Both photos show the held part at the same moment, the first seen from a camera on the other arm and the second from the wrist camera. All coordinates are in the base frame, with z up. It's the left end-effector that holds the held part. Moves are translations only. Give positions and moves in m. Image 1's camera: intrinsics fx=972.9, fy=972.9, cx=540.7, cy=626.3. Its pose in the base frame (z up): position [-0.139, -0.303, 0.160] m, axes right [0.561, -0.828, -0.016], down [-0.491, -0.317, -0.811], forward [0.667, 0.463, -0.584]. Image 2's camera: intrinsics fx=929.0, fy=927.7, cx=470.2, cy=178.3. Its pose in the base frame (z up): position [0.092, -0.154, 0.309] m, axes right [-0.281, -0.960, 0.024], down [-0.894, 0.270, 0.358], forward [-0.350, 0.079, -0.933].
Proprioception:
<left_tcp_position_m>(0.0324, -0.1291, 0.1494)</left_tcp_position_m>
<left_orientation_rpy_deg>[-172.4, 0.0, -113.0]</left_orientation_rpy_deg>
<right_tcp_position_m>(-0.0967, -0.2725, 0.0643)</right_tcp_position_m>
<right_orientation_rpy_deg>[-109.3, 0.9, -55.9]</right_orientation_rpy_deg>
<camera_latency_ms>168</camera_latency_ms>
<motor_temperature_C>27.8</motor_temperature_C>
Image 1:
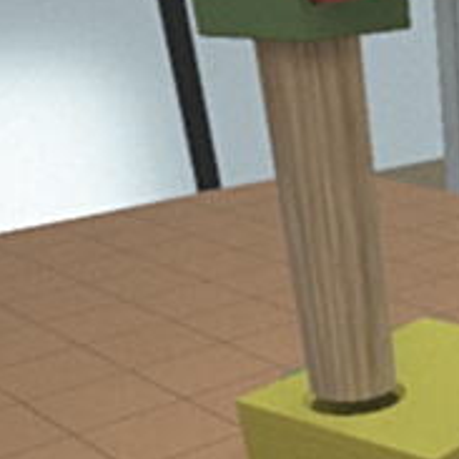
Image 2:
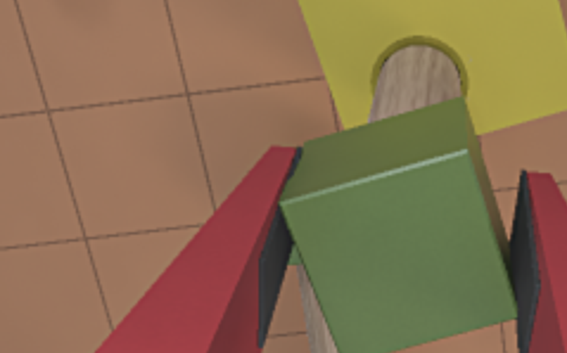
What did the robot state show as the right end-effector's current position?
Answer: (-0.0967, -0.2725, 0.0643)
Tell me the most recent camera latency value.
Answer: 168 ms
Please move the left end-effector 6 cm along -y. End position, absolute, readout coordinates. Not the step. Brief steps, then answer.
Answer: Now at (0.0324, -0.1291, 0.1494)
Move by (0.0000, -0.0600, 0.0000)
x: 0.0324 + 0.0000 = 0.0324
y: -0.1291 - 0.0600 = -0.1891
z: 0.1494 + 0.0000 = 0.1494
=> (0.0324, -0.1891, 0.1494)
